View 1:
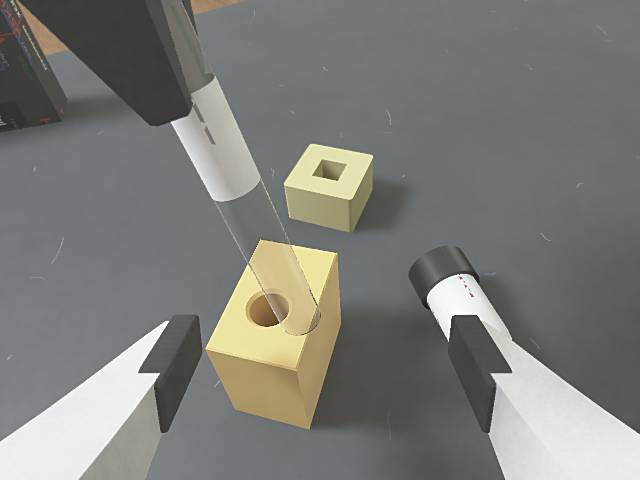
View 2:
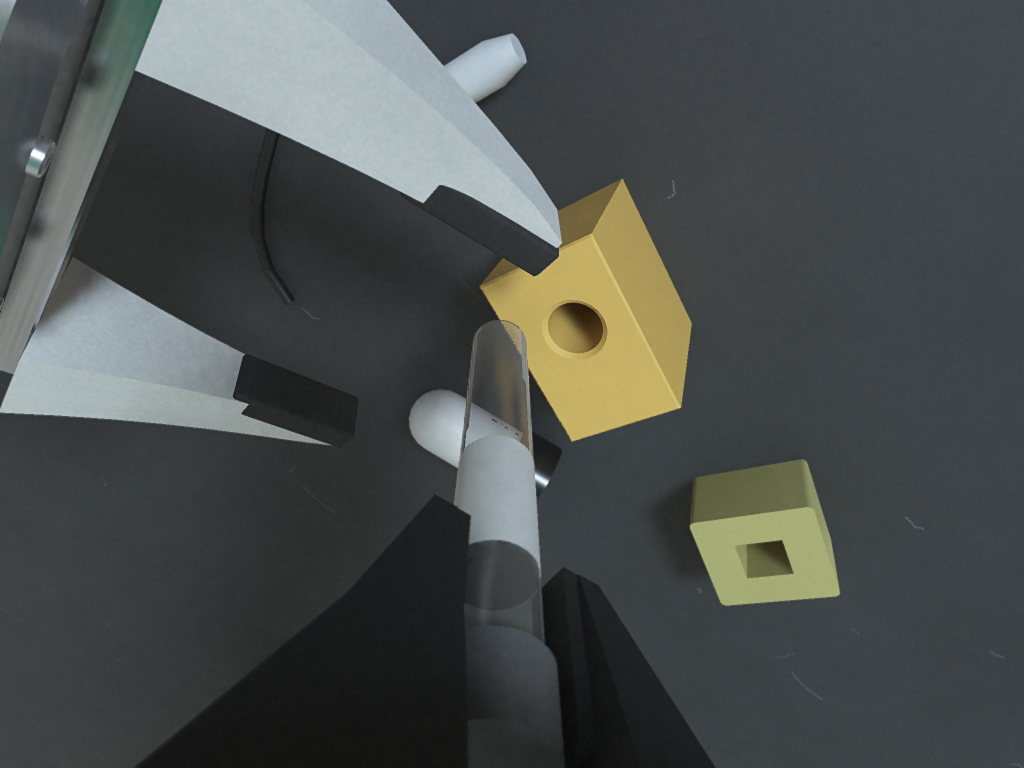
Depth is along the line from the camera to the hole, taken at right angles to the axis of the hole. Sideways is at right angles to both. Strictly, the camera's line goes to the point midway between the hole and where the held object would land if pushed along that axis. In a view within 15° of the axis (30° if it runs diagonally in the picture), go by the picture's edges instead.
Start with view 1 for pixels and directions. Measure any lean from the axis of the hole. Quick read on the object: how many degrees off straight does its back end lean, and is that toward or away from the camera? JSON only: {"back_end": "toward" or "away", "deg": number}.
{"back_end": "away", "deg": 13}
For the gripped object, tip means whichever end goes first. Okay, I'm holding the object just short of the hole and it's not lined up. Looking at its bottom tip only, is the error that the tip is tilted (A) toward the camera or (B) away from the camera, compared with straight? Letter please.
A
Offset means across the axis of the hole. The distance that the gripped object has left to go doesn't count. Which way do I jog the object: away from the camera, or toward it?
away
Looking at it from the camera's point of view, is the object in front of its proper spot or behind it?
front
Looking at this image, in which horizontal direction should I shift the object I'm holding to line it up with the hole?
To the left.
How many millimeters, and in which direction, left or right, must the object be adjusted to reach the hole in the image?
8.8 mm, left
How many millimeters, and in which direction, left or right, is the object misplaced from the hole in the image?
8.8 mm, right
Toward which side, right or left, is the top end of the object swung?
left
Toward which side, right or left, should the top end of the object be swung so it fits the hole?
right
